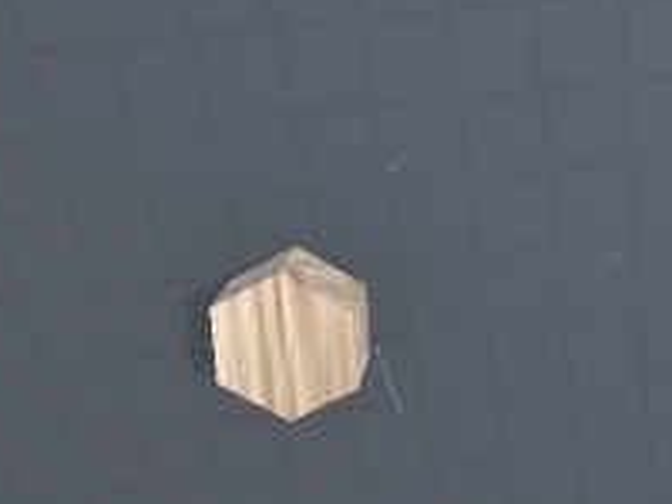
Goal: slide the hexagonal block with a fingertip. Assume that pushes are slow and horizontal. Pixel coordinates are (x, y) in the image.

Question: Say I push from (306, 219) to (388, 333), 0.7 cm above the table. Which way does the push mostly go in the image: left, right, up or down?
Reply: down

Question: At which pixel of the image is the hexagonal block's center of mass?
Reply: (293, 333)

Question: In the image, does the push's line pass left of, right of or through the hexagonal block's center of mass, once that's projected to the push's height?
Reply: Right of it

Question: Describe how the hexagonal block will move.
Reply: It slides, and turns clockwise by about 25° (seen from above).
